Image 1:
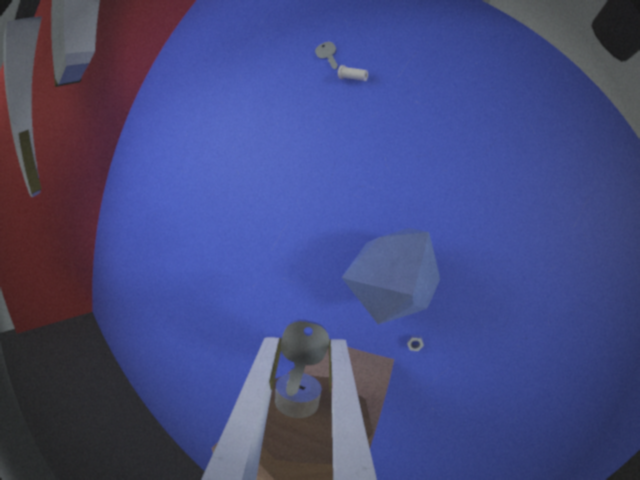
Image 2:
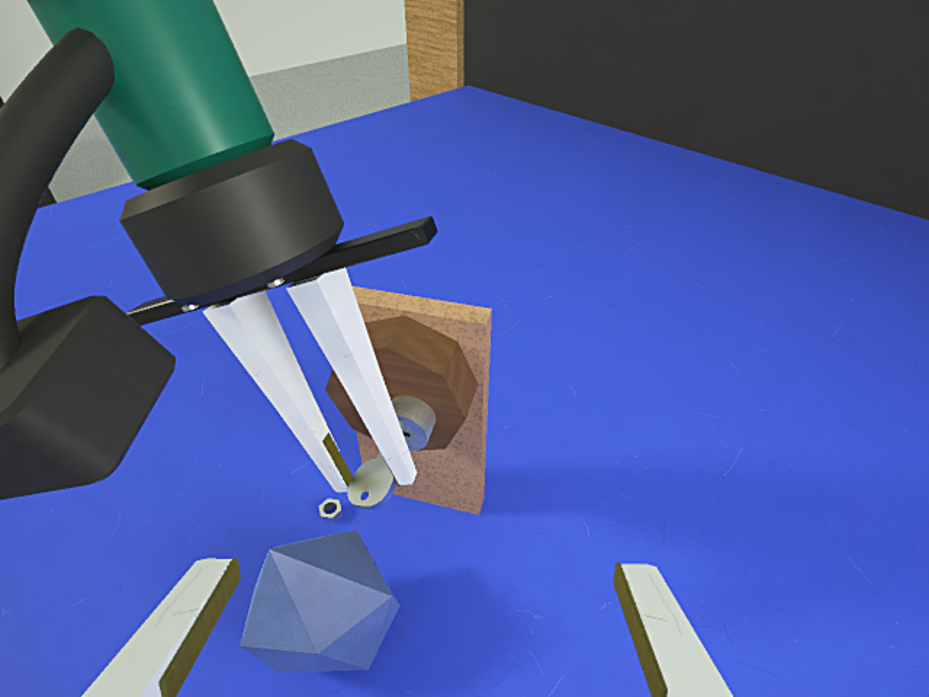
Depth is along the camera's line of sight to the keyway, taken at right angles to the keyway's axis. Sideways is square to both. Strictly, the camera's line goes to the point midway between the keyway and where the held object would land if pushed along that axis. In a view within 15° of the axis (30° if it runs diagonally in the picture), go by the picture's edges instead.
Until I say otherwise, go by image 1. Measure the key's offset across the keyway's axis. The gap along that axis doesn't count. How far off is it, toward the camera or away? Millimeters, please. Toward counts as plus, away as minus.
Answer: +9 mm
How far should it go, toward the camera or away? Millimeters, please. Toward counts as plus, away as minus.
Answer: -9 mm
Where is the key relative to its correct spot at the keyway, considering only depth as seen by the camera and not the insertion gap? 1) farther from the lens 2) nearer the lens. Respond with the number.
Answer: 2
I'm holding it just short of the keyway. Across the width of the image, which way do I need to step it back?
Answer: To the right.
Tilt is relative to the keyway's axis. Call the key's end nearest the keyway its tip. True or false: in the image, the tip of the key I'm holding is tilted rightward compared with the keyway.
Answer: False
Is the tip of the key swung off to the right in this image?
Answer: No.
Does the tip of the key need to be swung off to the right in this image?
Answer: Yes.
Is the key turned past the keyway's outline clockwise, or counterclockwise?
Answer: counterclockwise
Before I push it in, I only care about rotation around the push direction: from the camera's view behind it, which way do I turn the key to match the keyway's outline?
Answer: Clockwise
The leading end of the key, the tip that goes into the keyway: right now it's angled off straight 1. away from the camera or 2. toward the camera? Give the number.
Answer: 2
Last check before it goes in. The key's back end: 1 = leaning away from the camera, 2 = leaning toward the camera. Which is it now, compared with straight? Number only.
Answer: 1
